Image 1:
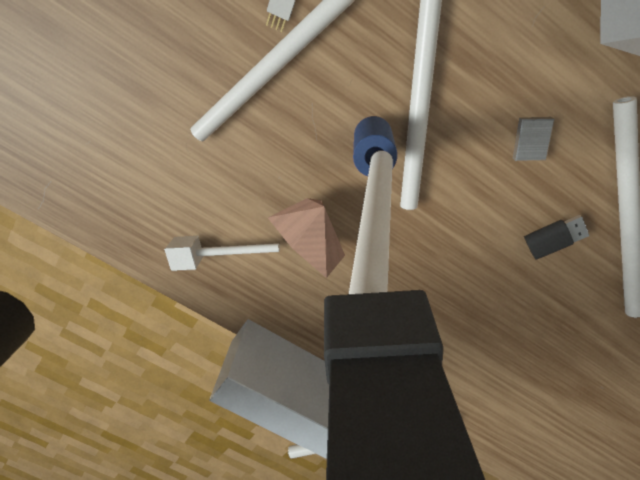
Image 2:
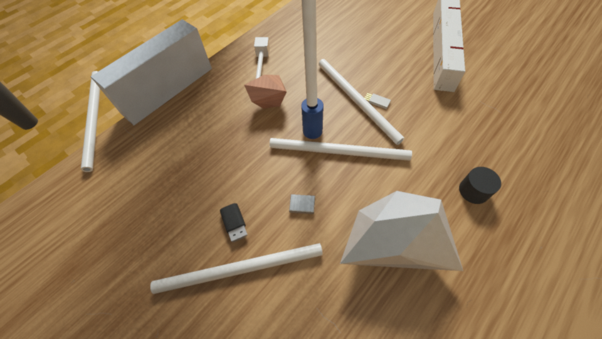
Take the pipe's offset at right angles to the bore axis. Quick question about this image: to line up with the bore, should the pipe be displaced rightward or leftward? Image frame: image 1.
It should be displaced leftward.
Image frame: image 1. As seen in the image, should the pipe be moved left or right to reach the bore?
Left
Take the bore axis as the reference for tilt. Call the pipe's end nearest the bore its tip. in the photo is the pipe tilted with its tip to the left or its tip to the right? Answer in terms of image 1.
right
